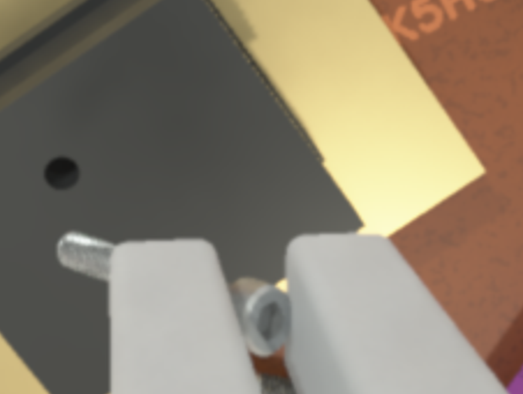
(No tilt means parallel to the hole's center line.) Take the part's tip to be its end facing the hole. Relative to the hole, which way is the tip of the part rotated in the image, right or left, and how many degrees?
Left, 32 degrees

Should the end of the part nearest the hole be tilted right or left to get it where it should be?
right

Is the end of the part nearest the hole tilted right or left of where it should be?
left

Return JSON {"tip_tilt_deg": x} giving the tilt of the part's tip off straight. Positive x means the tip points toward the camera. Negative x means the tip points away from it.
{"tip_tilt_deg": -14}

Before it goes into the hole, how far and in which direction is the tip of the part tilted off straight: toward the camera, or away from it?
14° away from the camera

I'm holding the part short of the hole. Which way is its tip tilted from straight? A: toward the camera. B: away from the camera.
B
